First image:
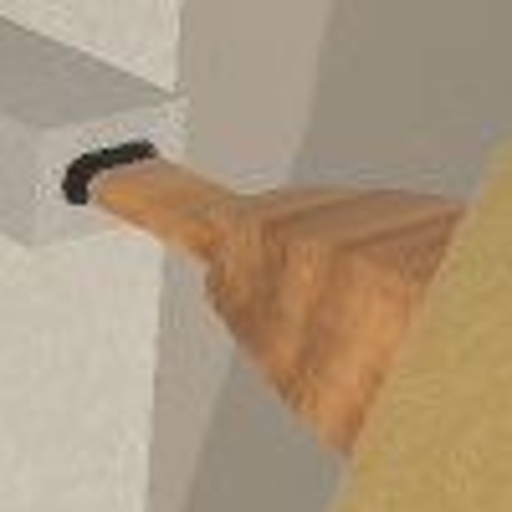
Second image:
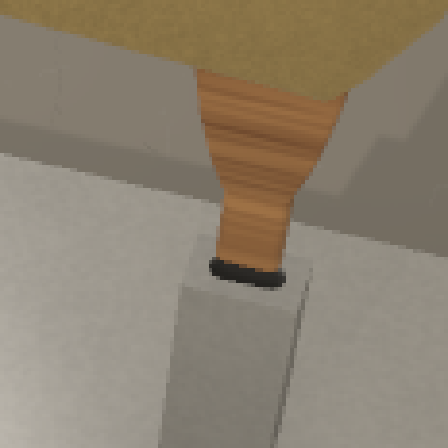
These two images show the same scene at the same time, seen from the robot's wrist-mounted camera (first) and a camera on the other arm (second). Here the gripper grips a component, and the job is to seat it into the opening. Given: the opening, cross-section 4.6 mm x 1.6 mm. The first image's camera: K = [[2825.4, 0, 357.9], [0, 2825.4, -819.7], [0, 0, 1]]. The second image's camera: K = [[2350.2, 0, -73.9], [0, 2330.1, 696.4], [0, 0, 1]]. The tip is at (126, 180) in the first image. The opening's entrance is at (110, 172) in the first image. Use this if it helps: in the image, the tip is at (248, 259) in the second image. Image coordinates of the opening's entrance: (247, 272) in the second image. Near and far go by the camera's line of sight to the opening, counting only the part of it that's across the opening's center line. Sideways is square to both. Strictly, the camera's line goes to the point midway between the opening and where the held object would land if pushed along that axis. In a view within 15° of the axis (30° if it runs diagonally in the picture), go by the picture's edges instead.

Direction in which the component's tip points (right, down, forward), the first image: [-0.69, -0.06, 0.72]
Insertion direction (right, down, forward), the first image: [-0.69, -0.05, 0.72]
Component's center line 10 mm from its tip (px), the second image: (266, 148)
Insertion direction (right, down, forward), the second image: [0.00, 0.53, 0.85]
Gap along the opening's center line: 1.2 mm
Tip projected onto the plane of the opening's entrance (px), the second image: (246, 271)
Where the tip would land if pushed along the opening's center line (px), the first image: (109, 171)
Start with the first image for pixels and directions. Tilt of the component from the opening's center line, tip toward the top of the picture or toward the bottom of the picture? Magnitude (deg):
0 degrees
